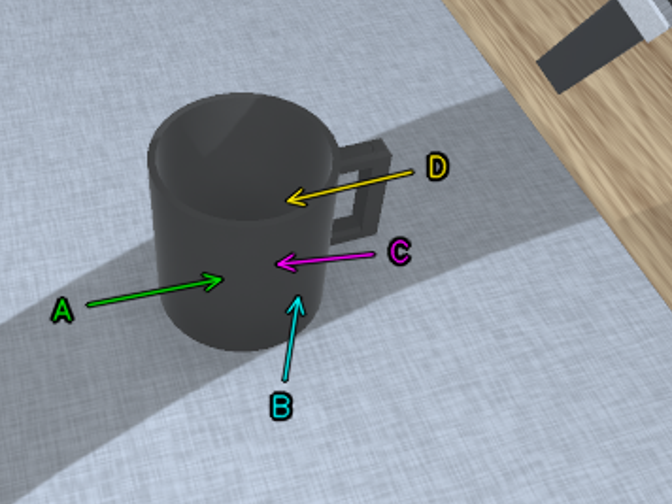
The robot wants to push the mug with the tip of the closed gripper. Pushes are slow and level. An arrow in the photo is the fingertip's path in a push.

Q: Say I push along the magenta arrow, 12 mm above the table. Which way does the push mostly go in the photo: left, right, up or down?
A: left

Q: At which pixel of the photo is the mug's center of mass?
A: [254, 231]

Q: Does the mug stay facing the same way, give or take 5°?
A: Yes
